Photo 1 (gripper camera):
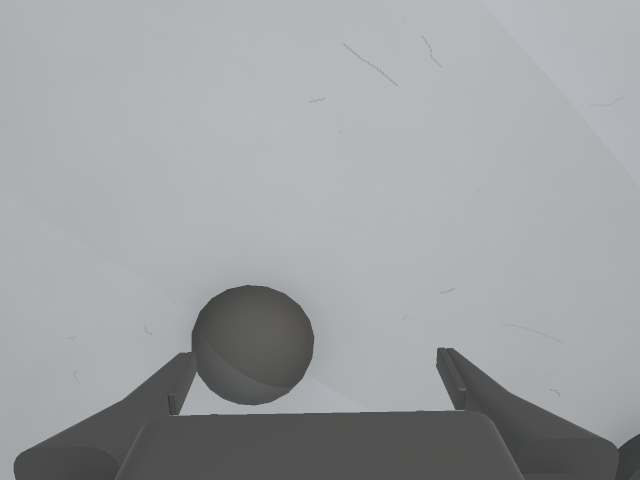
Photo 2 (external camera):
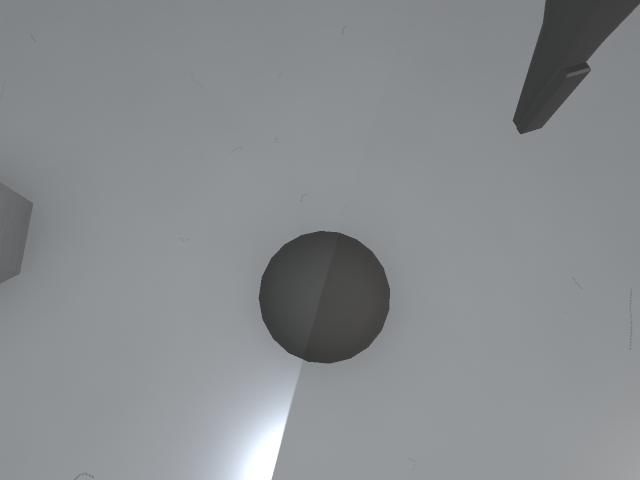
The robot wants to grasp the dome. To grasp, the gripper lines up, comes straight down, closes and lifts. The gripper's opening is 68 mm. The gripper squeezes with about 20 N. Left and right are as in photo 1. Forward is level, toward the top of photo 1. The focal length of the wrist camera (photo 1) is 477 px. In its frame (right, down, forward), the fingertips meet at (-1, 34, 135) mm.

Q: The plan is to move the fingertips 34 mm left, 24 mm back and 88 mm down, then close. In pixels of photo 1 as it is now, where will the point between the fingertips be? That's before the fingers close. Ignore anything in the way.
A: (242, 305)

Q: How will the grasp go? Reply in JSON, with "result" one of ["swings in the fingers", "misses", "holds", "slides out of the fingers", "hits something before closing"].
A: {"result": "misses"}

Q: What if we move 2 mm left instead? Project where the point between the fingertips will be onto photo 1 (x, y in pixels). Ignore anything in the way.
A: (309, 358)

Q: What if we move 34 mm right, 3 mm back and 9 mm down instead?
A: (428, 351)

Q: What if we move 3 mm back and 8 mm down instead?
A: (316, 352)

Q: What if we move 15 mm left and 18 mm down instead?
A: (268, 329)
